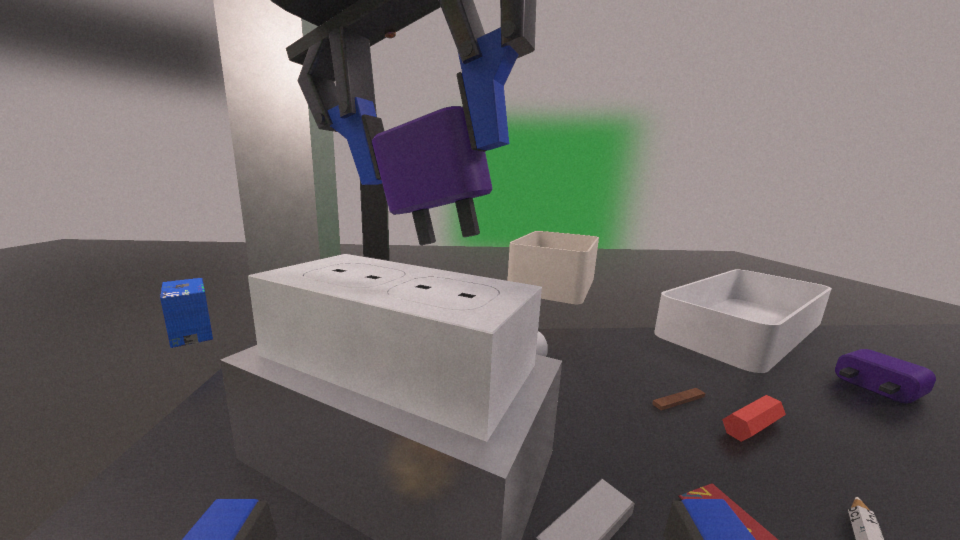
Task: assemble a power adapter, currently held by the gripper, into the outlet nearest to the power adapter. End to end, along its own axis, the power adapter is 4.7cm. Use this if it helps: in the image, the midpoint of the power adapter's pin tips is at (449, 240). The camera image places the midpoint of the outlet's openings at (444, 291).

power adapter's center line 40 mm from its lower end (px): (427, 144)
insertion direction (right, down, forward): [-0.04, 0.97, 0.25]
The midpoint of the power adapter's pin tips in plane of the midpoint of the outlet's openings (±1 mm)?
no
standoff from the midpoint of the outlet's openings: 0.022 m
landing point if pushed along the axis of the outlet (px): (448, 289)
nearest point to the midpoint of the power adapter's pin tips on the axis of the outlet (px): (445, 241)
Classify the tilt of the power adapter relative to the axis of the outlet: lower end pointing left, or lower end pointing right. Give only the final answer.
right
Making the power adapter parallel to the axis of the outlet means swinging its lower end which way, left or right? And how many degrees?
left, 13.6°
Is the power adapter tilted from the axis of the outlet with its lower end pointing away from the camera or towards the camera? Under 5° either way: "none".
towards
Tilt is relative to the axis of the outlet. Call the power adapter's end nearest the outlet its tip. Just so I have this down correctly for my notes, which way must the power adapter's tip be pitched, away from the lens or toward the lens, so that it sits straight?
Away
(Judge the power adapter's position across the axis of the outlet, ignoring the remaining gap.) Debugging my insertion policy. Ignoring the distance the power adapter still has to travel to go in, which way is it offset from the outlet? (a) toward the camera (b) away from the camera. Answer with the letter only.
b
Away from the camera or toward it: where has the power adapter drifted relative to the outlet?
Away from it
